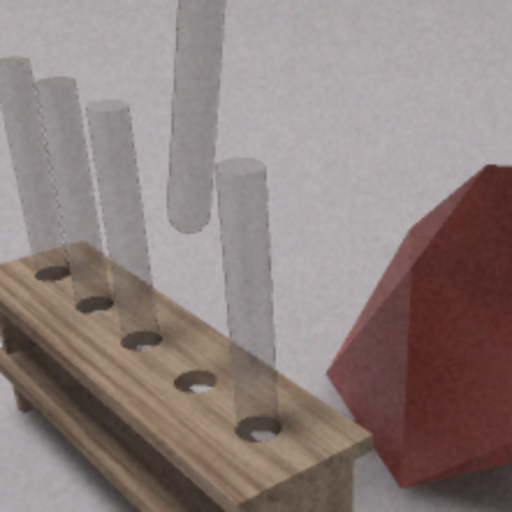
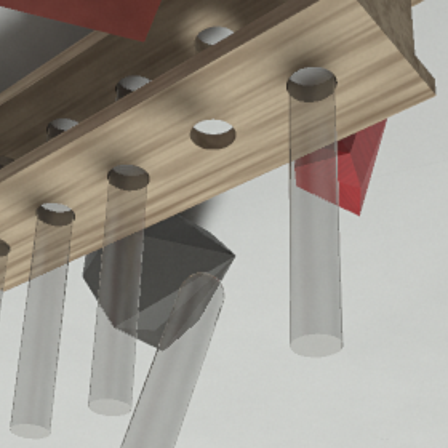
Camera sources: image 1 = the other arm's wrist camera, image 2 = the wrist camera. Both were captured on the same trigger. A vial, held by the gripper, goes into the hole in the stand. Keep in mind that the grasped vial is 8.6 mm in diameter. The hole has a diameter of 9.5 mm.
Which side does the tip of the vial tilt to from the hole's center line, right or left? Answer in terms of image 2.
right

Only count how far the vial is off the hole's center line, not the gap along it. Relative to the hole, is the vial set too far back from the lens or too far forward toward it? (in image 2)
Too far forward toward the lens, 1.7 mm.

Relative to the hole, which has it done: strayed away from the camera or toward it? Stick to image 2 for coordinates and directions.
toward

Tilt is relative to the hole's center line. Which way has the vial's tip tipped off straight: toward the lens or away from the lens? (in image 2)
Away from the lens, by 7.4°.

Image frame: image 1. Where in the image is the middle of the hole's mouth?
(195,381)

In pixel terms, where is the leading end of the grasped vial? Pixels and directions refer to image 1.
(187,233)

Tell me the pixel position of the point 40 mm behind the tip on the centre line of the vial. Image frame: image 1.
(200,19)

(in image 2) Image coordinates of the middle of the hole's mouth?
(212,135)

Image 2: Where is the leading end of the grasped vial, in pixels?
(207,278)

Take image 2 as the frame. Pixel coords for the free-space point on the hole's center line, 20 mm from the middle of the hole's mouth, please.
(209,216)

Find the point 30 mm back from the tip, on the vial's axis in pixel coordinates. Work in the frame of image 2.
(160,410)

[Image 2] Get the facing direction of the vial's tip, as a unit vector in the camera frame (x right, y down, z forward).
[0.31, -0.81, 0.49]

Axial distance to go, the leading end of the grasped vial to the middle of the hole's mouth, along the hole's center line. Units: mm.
35.3 mm

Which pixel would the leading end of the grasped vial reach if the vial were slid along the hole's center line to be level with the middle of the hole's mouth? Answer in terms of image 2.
(213,129)

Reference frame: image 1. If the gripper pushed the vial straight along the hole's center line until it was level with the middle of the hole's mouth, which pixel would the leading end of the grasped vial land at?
(203,381)

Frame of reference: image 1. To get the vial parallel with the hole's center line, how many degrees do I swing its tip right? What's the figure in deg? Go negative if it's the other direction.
9.4

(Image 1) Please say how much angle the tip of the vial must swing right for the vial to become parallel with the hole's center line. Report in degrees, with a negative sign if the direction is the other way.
9.4
